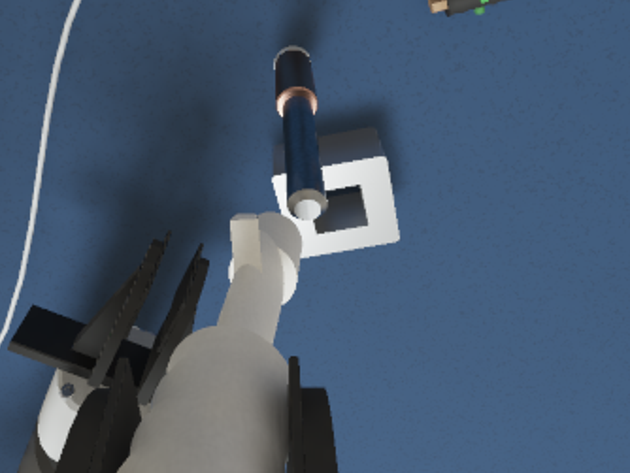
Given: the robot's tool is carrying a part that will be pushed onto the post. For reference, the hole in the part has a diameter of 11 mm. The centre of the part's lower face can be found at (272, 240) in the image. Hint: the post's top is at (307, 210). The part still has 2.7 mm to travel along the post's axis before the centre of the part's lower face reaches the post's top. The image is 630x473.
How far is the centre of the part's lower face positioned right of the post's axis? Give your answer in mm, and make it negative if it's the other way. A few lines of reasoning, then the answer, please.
Leading end at (272, 240), post at (307, 210)
Gap along the axis ≈ 2.7 mm
Pushed straight on, it lands at (272, 232)
Its miss has a component of 36.2 px left
Scale that way ≈ 3.98 px/mm
Offset = 36.2 / 3.98 = 9.1 mm
Final answer: -9.1
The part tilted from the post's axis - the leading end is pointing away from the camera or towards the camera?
away
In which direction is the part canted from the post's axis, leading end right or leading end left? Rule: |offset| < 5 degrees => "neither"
right
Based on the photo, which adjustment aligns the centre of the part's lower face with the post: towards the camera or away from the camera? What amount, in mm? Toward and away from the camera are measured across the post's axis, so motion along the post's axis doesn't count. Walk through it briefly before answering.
Leading end at (272, 240), post at (307, 210)
Gap along the axis ≈ 2.7 mm
Pushed straight on, it lands at (272, 232)
Its miss has a component of 20.3 px away from the camera
Scale that way ≈ 3.04 px/mm
Offset = 20.3 / 3.04 = 6.7 mm
Final answer: towards, 6.7 mm
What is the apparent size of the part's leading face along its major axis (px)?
61 px
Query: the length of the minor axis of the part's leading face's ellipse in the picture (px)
56 px
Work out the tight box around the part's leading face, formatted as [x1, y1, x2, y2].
[243, 211, 302, 269]
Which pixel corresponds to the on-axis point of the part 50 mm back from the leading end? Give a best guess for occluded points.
(222, 416)
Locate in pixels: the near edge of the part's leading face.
(272, 211)
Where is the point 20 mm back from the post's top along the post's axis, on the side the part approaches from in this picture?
(314, 281)
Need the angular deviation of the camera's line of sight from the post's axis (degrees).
44 degrees
